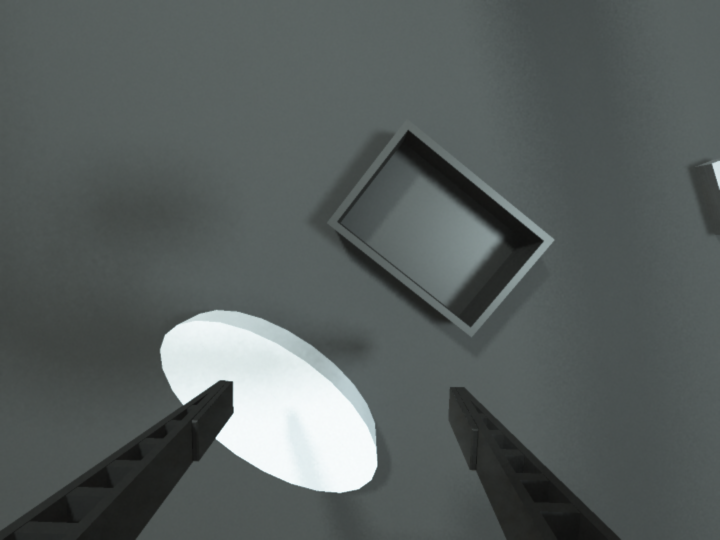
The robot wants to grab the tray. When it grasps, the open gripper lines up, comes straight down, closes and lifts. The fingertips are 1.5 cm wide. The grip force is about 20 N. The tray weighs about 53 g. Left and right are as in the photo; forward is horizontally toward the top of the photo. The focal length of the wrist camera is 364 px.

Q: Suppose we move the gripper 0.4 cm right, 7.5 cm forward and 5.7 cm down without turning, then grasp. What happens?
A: It's held firmly, and lifts cleanly.

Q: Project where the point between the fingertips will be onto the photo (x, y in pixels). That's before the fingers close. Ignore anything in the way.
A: [354, 231]

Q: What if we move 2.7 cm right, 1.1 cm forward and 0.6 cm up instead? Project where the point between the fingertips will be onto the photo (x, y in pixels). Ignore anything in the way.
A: [404, 382]

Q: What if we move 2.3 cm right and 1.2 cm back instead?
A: [392, 426]

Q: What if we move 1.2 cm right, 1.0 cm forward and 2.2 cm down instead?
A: [367, 361]

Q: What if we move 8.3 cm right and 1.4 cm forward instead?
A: [529, 371]
